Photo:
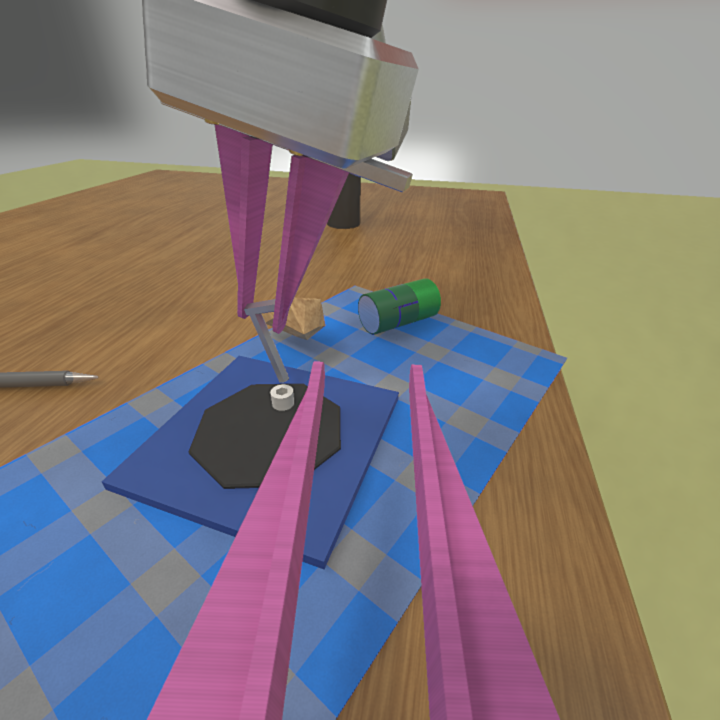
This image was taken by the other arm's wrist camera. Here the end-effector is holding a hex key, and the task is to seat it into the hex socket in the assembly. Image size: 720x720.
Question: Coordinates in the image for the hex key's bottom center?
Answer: [284, 379]
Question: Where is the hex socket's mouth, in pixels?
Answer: [281, 391]
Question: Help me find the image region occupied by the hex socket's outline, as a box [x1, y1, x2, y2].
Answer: [276, 387, 287, 395]
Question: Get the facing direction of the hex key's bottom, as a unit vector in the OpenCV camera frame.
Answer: [0.26, 0.83, 0.48]
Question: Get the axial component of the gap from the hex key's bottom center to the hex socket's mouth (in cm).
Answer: 0.5 cm
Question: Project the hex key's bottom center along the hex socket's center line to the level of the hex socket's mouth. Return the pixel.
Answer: [285, 387]
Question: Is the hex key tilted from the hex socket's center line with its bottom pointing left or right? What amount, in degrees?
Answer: Right, 15 deg
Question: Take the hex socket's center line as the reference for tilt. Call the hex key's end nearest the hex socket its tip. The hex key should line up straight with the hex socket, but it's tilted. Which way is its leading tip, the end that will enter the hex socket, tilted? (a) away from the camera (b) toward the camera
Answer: b
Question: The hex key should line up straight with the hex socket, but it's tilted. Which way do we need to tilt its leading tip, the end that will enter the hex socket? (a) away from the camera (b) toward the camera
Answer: a
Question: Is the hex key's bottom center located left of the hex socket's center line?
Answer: No
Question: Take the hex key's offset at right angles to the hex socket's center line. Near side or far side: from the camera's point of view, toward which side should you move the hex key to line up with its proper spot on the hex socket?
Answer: Near side
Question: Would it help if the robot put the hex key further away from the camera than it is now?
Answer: No
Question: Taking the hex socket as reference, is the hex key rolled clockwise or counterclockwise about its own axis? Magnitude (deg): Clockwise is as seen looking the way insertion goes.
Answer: Hard to tell from this view: probably between 11 deg clockwise and 22 deg counterclockwise. A closer look or another angle would help.
